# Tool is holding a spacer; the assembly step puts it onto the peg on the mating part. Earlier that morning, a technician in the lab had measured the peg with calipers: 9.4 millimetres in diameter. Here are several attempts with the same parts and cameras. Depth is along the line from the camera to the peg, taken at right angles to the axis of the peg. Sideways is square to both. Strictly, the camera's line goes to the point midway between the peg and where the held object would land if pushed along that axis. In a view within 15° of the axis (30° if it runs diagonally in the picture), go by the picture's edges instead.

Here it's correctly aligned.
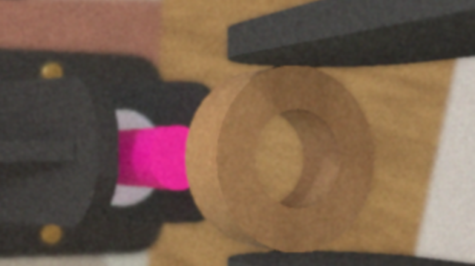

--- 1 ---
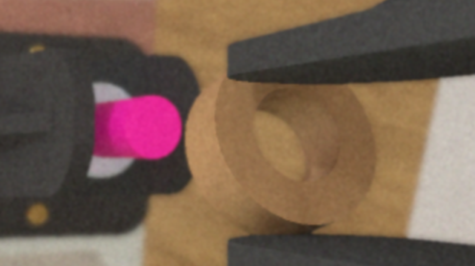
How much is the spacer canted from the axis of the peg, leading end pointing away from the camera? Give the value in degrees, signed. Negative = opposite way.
-1
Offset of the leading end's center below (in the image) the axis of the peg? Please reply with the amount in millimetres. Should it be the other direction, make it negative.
+4
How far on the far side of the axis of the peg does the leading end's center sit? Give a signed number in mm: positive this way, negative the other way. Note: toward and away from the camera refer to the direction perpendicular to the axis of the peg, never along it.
+2
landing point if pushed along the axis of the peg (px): [167, 154]
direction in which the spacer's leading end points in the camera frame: [-0.36, 0.36, 0.86]

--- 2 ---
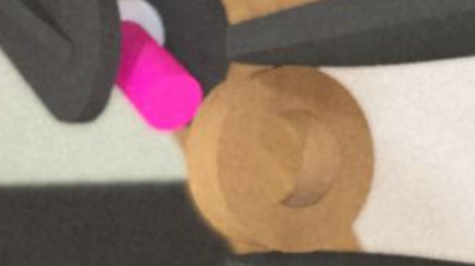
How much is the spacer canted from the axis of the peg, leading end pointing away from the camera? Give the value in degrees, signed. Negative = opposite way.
+22
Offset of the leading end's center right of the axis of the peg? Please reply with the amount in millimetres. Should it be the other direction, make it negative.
+4
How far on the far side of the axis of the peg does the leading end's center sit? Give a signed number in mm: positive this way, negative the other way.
-1
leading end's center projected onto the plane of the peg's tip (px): [186, 79]
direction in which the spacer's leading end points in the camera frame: [-0.38, 0.04, 0.93]

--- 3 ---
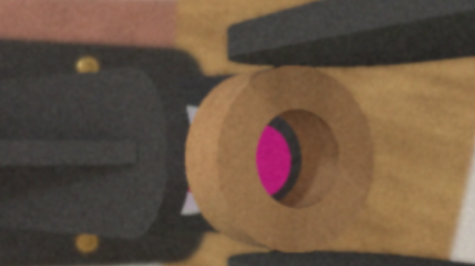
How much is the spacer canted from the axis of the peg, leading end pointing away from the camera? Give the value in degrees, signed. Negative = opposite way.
0
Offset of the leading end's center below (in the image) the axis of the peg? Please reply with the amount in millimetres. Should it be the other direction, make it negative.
0
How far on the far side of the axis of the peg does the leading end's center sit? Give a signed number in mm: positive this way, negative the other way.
-1
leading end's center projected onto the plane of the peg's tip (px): [253, 158]
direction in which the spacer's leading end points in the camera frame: [-0.38, 0.04, 0.92]

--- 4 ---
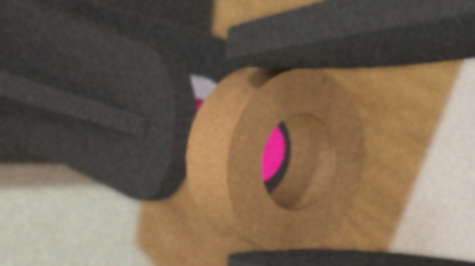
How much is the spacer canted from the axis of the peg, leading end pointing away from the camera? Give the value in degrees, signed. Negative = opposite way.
-7
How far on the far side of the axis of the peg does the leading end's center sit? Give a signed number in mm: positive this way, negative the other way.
-9
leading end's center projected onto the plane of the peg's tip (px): [205, 133]
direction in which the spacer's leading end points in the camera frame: [-0.52, -0.09, 0.85]

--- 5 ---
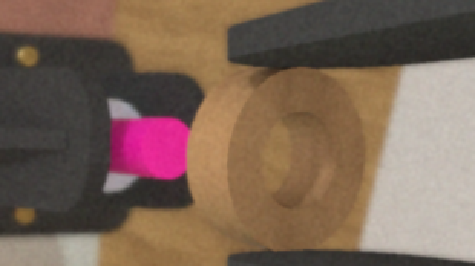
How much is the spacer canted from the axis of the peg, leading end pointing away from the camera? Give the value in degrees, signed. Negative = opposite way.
-6
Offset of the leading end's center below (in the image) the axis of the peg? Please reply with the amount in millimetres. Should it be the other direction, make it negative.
0
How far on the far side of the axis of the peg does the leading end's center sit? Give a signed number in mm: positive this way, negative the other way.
-4
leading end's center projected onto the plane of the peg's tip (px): [145, 149]
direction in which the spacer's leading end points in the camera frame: [-0.52, -0.05, 0.85]

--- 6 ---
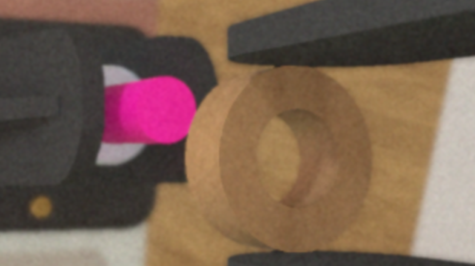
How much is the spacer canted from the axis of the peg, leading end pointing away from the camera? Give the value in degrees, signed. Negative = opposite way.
-2
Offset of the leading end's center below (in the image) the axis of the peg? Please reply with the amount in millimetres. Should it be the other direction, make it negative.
+7
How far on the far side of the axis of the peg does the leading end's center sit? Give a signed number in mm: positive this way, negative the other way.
+4
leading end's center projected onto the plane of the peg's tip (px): [193, 158]
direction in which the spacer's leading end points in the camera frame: [-0.42, 0.05, 0.91]

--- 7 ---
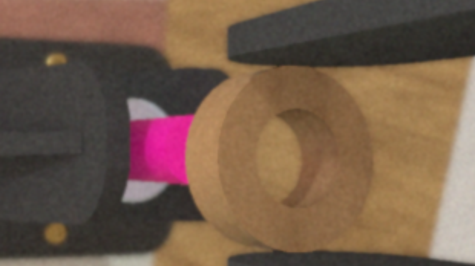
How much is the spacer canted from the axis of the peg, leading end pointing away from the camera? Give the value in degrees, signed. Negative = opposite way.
-1
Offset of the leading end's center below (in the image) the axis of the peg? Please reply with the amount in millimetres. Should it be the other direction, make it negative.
+1
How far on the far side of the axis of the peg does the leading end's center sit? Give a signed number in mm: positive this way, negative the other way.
+4
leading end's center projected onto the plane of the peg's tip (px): [219, 159]
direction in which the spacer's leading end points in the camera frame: [-0.40, 0.06, 0.92]
